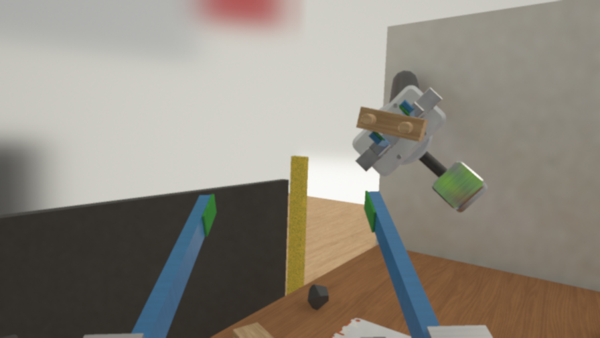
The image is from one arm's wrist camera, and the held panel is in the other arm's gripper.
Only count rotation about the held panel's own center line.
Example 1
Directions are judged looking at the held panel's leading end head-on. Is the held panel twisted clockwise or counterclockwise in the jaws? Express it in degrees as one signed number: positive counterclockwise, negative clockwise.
+31
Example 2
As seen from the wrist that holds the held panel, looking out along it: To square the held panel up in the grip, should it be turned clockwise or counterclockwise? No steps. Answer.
Counterclockwise
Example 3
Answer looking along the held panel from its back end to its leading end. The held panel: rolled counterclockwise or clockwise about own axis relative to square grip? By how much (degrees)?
Clockwise, 31 degrees
